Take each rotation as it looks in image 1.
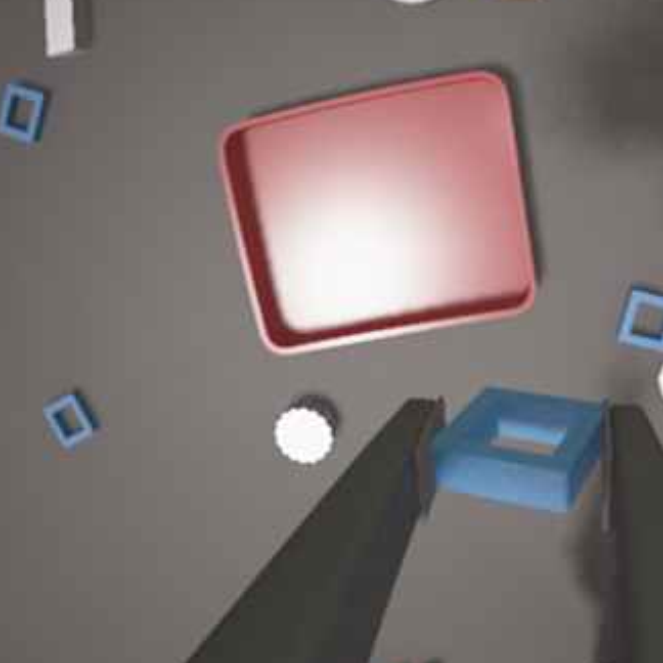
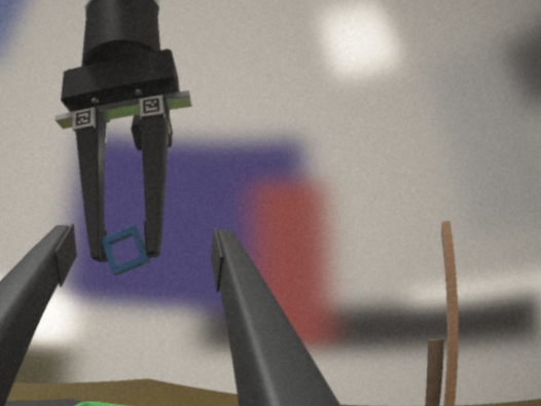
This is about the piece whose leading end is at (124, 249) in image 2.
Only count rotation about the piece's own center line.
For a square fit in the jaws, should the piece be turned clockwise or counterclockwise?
counterclockwise
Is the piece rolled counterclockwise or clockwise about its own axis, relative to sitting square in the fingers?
clockwise
